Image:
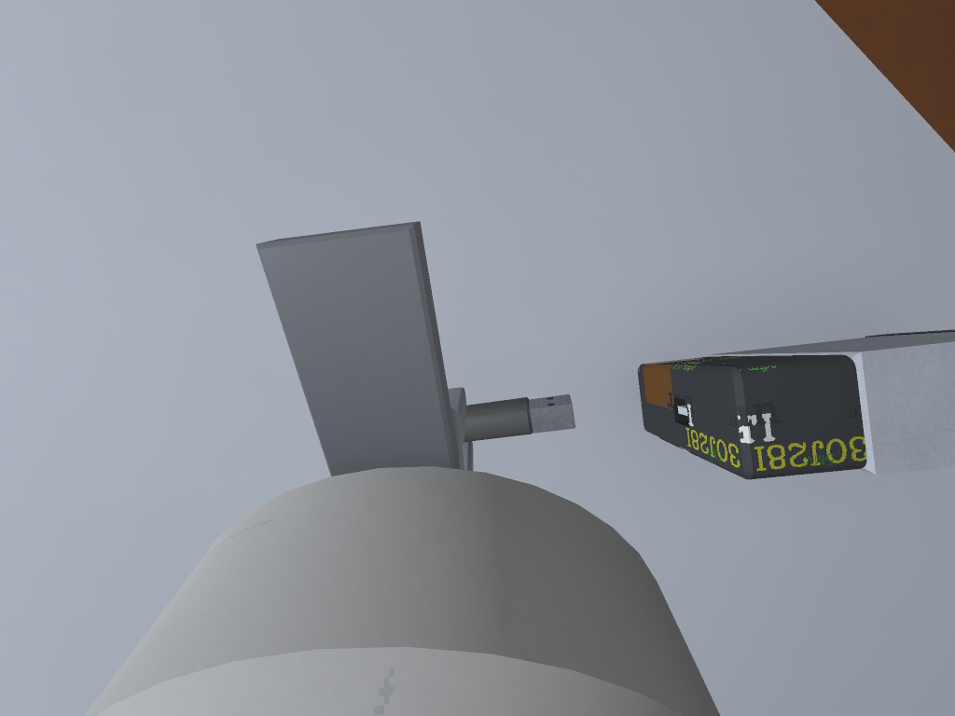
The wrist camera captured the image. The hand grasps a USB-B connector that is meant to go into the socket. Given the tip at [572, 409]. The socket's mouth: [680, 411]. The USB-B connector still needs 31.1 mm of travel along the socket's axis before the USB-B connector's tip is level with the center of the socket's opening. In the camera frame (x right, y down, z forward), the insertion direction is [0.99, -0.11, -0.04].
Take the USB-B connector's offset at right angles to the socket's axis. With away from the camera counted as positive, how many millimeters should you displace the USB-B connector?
2.7 mm
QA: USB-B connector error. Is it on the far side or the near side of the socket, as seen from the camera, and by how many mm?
Near side, 2.7 mm
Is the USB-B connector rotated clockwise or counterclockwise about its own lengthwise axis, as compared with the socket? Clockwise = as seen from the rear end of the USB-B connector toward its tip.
Clockwise
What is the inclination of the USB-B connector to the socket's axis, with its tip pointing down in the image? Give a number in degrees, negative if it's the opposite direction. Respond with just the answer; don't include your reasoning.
-1
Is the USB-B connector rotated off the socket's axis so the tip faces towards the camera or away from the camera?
Towards
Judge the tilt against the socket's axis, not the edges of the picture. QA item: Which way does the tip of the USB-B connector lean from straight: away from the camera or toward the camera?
The tip leans 8° toward the camera.
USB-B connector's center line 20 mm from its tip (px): [503, 418]
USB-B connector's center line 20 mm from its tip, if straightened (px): [503, 417]
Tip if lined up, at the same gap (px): [572, 422]
